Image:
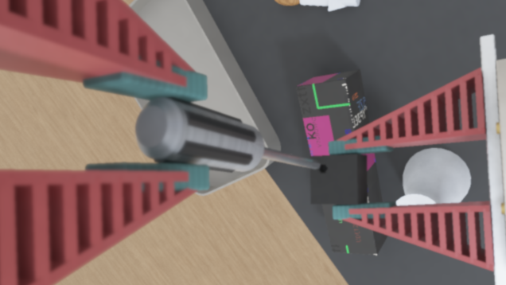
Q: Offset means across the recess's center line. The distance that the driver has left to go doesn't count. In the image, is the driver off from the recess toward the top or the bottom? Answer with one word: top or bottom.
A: top
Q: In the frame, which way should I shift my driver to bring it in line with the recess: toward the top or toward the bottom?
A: bottom
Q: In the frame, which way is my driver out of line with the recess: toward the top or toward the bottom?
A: top
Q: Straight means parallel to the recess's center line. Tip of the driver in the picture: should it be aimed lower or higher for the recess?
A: higher
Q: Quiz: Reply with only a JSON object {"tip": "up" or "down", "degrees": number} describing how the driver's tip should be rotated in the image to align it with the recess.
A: {"tip": "up", "degrees": 4.1}
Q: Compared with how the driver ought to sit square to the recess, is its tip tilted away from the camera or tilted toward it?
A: Away from the camera
